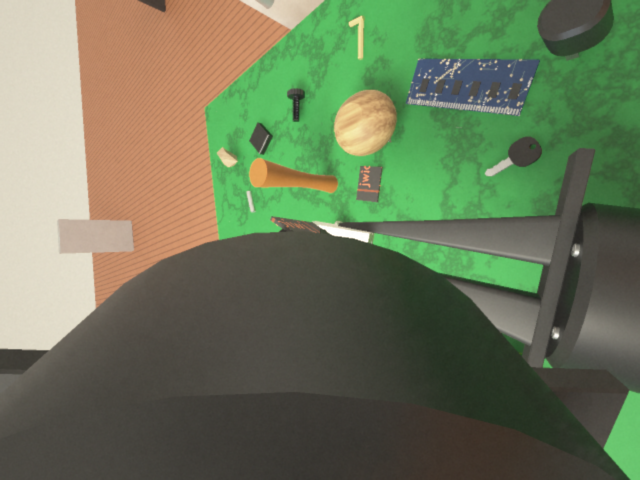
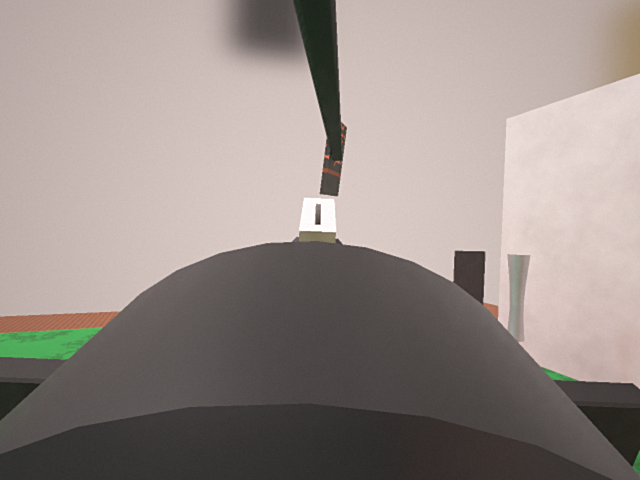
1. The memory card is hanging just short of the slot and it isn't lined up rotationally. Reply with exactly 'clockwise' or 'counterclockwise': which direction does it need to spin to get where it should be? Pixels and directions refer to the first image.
counterclockwise

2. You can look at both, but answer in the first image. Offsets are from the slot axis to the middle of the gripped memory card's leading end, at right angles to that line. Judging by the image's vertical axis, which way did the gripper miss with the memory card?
Up

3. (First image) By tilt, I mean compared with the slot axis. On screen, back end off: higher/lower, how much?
Higher, 13.2°

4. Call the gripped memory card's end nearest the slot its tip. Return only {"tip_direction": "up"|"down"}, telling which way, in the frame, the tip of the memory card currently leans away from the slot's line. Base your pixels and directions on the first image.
{"tip_direction": "down"}

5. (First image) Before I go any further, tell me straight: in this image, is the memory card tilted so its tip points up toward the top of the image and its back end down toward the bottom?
No

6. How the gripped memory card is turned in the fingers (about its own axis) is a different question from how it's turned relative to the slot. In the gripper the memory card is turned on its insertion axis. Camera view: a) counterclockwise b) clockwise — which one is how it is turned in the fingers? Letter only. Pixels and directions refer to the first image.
b

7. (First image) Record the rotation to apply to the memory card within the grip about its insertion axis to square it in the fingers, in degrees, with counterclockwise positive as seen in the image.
+26.2°

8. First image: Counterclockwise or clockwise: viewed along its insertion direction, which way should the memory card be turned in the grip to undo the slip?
It should be turned counterclockwise in the grip.

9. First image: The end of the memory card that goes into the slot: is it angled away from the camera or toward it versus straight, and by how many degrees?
Toward the camera, 15.9°

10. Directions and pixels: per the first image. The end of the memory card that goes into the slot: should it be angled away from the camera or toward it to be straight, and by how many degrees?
Away from the camera, 15.9°
